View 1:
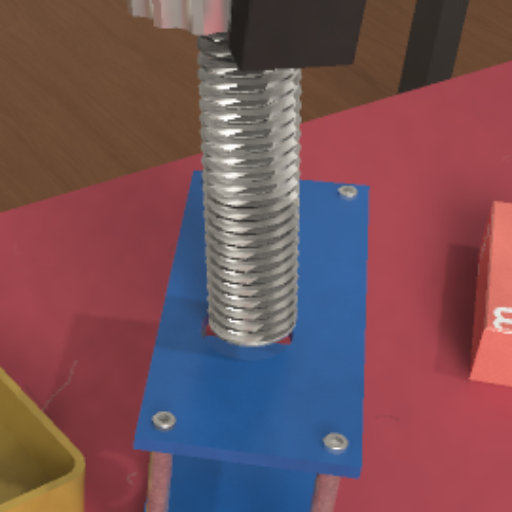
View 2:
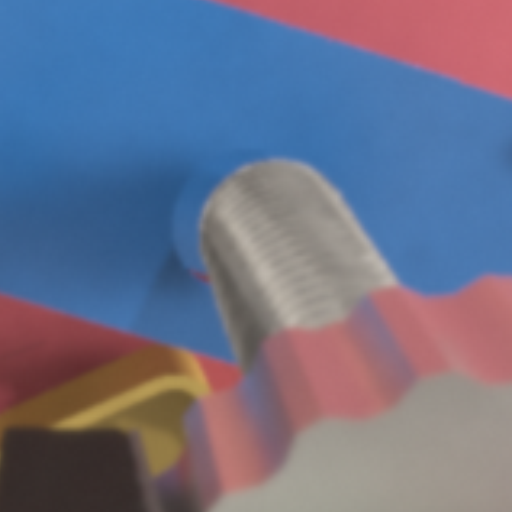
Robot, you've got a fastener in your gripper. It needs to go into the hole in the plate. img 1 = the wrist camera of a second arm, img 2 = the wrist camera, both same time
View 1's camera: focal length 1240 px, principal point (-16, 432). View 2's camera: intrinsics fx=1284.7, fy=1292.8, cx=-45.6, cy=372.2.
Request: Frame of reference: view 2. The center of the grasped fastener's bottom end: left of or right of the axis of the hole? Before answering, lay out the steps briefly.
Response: Leading end at (269, 227), hole at (247, 223)
Gap along the axis ≈ 4.3 mm
Pushed straight in, it lands at (263, 220)
Its miss has a component of 15.9 px right
Scale that way ≈ 7.2 px/mm
Offset = 15.9 / 7.2 = 2.2 mm
So: Right
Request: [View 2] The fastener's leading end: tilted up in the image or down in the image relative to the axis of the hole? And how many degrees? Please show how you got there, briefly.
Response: Leading end at (269, 227)
50 mm back along its center line: (350, 389)
If it were straight, that would be at (367, 337)
The difference has a component of 53.4 px down in the image
At about 9.52 px/mm, that's 53.4 / 9.52 = 5.6 mm
Its back end leans asin(5.6 / 50) = 6° that way, so its leading end points up in the image
So: 6° up
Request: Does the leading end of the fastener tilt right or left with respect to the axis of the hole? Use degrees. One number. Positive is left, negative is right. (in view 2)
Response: -1
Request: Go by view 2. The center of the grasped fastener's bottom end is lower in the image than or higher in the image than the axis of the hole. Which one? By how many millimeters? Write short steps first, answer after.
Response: Leading end at (269, 227), hole at (247, 223)
Gap along the axis ≈ 4.3 mm
Pushed straight in, it lands at (263, 220)
Its miss has a component of 3.6 px up in the image
Scale that way ≈ 7.1 px/mm
Offset = 3.6 / 7.1 = 0.5 mm
So: 0.5 mm higher
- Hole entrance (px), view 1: (246, 331)
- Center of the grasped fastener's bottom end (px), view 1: (252, 322)
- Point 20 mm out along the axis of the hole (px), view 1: (255, 259)
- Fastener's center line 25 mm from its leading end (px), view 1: (251, 229)
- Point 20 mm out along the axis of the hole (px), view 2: (276, 258)
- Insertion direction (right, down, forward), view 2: [0.04, -0.33, 0.94]
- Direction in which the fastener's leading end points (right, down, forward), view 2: [0.06, -0.43, 0.90]
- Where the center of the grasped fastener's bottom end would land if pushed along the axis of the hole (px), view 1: (250, 336)
